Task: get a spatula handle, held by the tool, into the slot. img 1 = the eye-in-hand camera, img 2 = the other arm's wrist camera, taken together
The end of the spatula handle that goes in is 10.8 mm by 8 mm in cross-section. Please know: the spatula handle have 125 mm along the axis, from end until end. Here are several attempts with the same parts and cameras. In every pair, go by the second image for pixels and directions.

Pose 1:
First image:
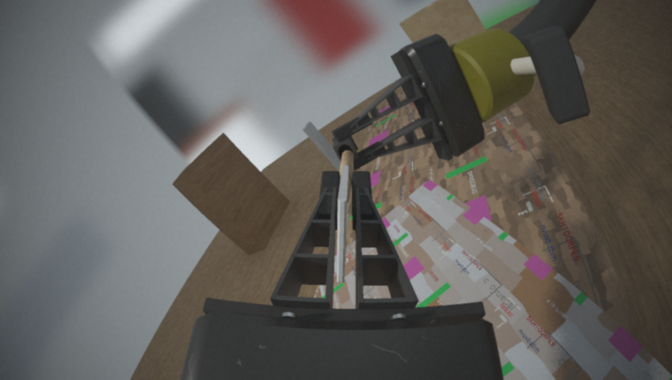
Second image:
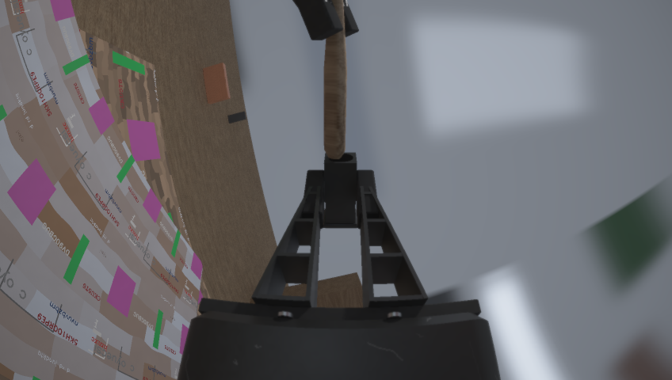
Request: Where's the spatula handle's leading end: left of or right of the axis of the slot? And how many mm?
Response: left, 3.0 mm
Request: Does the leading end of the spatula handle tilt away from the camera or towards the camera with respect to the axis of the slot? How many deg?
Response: towards, 2 degrees
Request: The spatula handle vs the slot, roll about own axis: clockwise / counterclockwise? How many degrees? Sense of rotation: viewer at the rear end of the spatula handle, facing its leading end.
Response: clockwise, 29 degrees
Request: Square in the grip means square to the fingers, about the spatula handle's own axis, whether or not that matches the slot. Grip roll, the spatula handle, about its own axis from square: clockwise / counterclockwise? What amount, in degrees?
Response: clockwise, 1 degree
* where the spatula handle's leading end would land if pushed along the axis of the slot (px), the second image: [334, 157]

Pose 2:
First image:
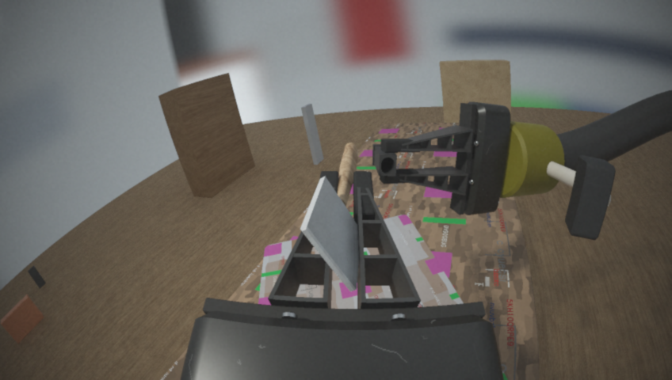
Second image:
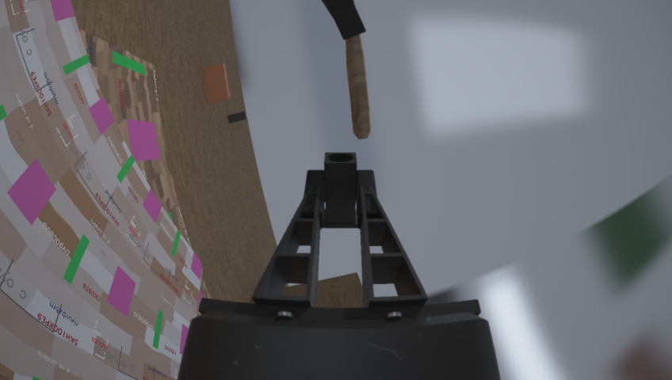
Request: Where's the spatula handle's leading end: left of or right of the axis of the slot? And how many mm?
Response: right, 11.6 mm
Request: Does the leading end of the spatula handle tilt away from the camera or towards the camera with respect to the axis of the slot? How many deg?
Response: towards, 4 degrees
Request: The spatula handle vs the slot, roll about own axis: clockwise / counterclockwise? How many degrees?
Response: counterclockwise, 32 degrees
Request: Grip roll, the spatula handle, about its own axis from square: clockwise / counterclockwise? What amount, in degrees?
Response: counterclockwise, 32 degrees
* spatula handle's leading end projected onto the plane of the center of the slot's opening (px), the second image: [362, 138]

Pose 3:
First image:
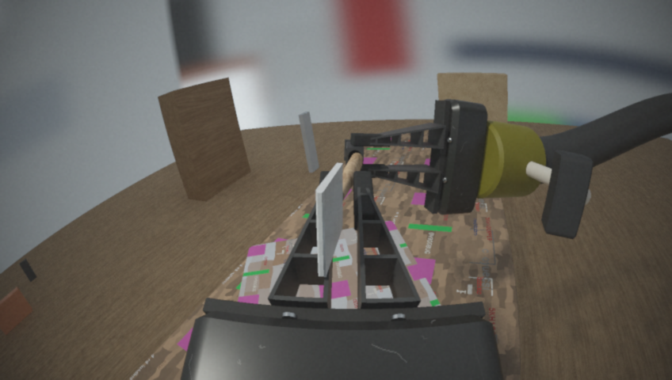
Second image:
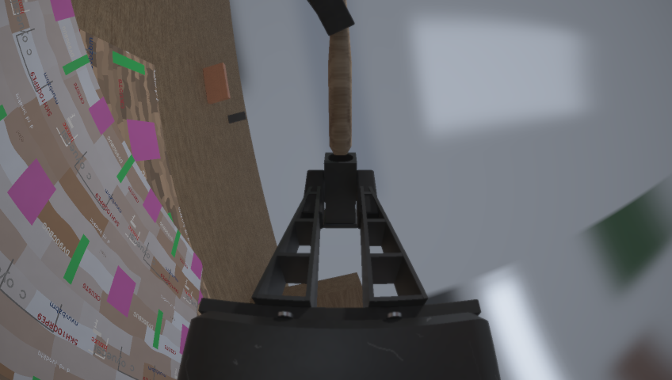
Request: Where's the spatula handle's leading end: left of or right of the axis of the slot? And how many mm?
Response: 0.0 mm
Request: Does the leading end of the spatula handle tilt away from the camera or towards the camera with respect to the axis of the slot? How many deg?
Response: towards, 7 degrees
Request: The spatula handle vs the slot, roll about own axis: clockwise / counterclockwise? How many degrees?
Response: counterclockwise, 2 degrees
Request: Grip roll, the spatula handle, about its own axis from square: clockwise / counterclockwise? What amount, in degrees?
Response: 0 degrees
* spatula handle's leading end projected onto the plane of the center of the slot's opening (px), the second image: [340, 159]
